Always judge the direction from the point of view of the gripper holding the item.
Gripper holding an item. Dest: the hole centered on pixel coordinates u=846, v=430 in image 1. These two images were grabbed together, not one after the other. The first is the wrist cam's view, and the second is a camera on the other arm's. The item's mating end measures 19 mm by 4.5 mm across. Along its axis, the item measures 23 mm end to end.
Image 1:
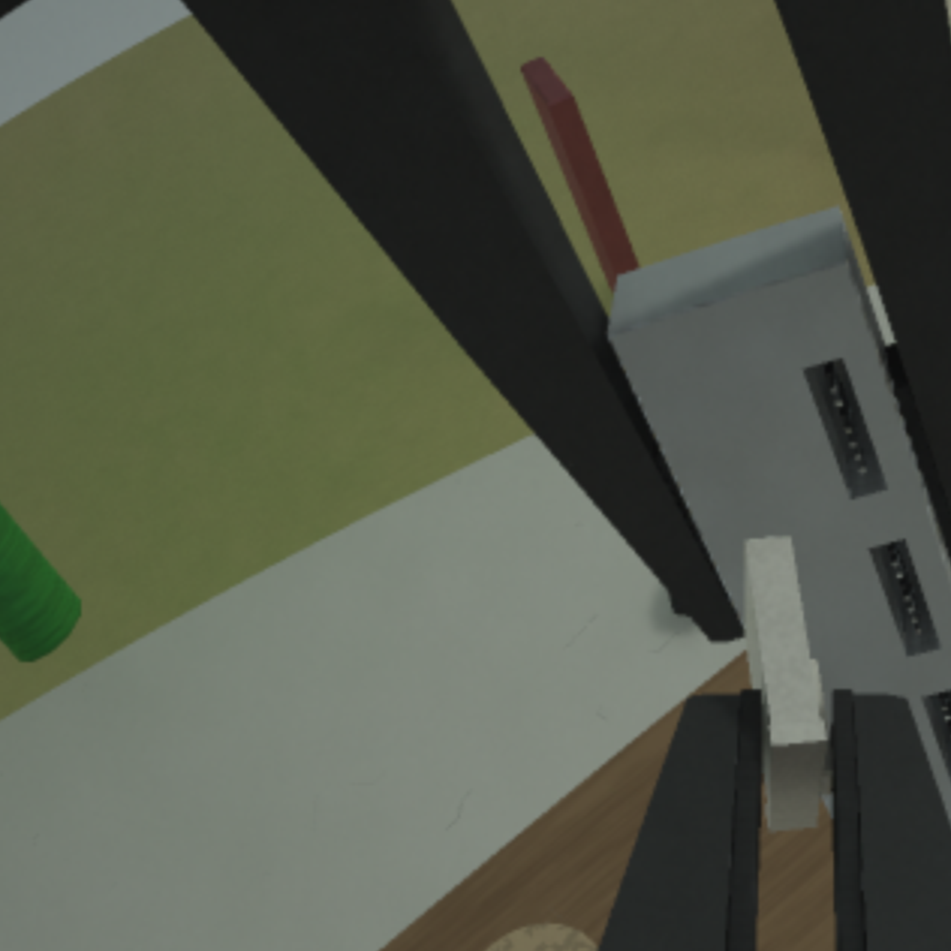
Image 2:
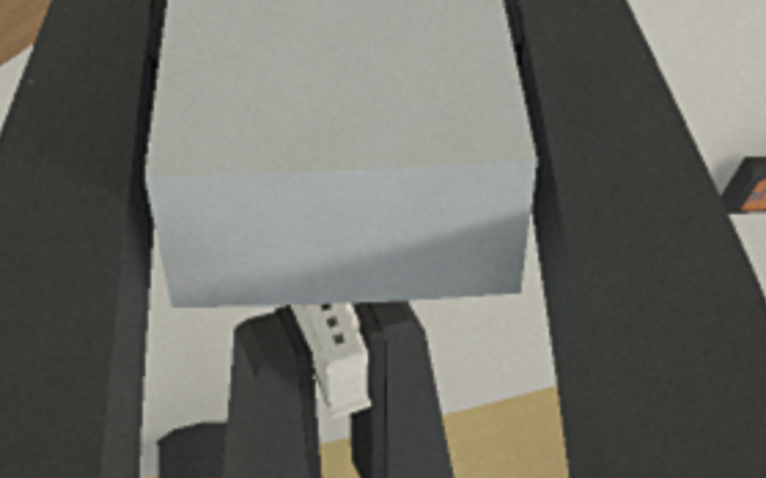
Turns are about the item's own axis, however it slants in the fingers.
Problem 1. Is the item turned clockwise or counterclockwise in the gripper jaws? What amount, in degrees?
2 degrees clockwise
